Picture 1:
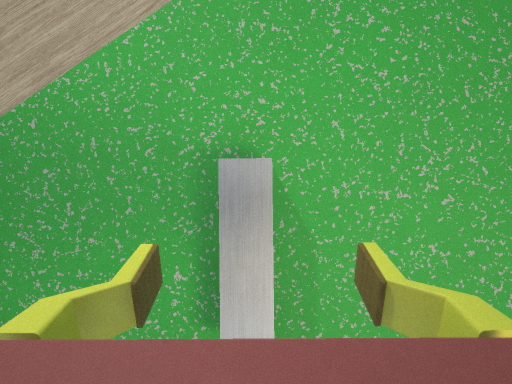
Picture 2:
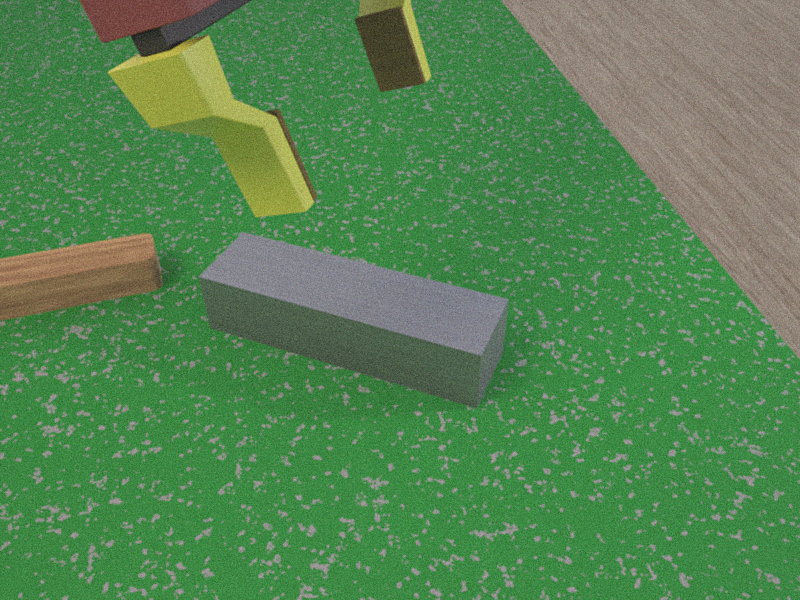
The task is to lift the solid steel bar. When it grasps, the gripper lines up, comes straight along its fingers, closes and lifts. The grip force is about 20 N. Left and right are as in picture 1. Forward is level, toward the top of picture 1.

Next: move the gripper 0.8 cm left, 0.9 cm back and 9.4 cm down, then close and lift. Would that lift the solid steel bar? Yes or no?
Yes

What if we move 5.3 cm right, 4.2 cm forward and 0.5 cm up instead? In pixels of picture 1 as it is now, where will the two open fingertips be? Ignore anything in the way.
(285, 165) and (486, 163)

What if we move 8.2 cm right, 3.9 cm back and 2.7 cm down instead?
(337, 328) and (502, 327)
